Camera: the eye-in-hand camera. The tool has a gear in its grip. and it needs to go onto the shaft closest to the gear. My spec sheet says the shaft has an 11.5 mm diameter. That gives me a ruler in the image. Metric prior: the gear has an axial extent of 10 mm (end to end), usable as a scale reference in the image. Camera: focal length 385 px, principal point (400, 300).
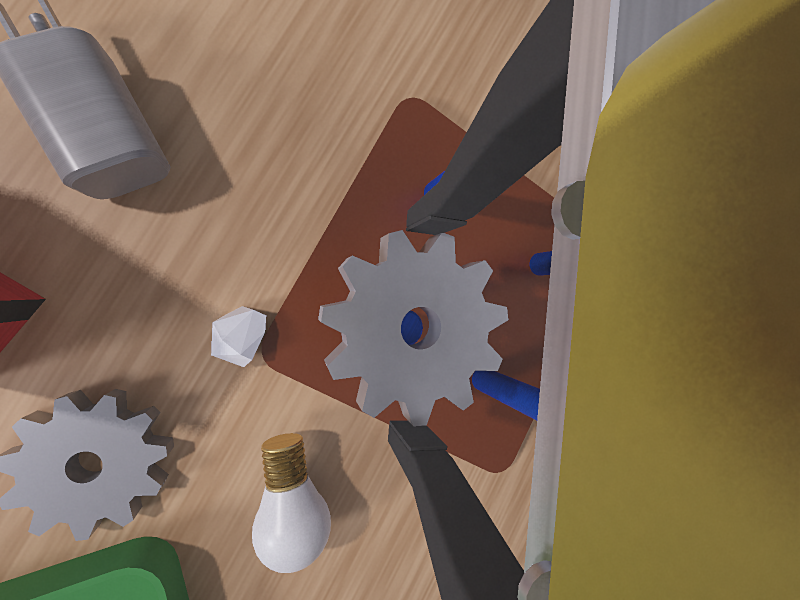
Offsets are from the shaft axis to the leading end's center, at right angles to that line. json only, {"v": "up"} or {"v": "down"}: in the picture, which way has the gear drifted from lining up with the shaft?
{"v": "up"}
